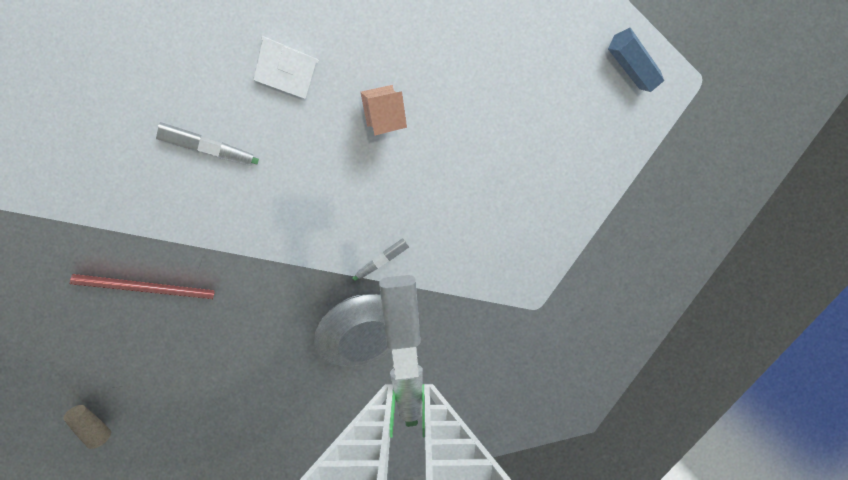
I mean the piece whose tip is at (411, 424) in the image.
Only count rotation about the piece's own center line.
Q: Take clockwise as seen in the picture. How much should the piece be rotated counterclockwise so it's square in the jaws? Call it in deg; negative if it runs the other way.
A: -5.4
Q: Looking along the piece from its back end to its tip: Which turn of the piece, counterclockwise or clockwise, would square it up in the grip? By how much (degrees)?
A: clockwise, 5.4°
